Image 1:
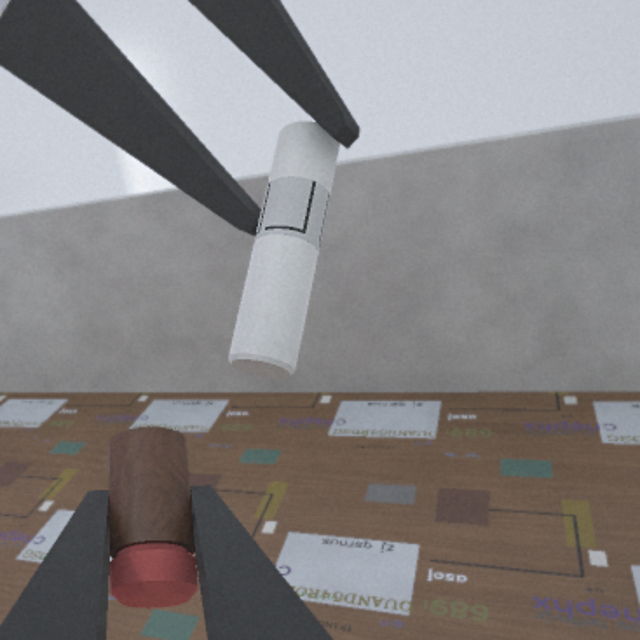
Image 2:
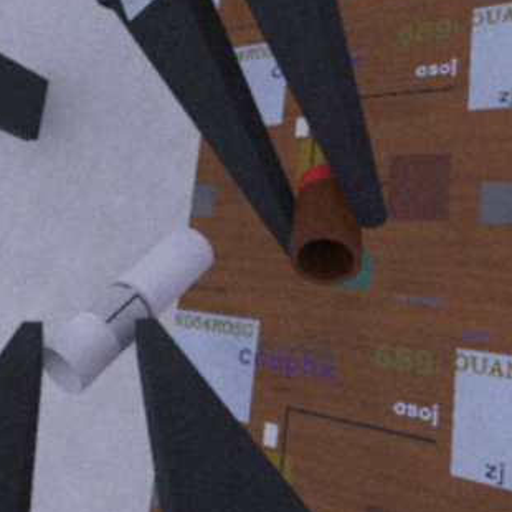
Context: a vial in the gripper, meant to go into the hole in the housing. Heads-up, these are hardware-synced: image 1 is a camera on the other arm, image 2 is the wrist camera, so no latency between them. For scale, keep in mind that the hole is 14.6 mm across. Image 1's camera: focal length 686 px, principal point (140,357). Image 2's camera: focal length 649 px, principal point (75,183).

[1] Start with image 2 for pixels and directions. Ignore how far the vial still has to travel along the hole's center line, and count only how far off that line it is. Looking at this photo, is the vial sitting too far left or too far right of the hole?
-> It's sitting too far left.
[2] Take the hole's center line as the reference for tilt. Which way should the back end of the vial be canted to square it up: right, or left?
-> It should be canted right.
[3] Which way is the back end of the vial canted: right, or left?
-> It's canted left.
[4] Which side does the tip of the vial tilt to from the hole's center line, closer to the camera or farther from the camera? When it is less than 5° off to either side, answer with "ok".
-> ok
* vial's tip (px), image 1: (260,369)
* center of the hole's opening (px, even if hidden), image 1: (147,443)
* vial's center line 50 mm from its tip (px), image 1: (305,158)
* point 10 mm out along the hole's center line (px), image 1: (145,405)
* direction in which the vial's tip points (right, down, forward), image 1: [-0.24, 0.94, -0.24]
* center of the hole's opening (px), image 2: (325,259)
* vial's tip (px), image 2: (193,246)
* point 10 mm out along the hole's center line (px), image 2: (324,285)
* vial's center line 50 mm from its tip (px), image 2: (74,358)
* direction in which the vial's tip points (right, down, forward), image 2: [0.67, -0.47, 0.57]
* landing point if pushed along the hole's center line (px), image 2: (196,237)
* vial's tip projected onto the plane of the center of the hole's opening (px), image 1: (263,386)
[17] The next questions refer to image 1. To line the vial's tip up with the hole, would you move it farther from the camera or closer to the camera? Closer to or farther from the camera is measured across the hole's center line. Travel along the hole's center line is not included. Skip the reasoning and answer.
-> farther
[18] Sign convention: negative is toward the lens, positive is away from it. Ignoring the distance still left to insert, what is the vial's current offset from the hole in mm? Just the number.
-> -23.0
